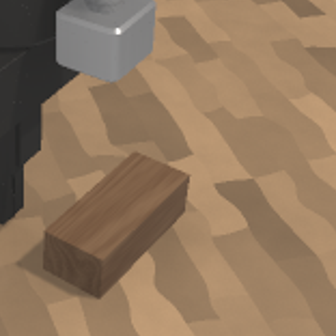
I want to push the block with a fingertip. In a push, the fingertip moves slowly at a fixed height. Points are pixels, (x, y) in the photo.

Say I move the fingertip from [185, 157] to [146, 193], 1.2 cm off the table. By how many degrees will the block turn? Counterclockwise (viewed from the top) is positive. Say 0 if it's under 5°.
0
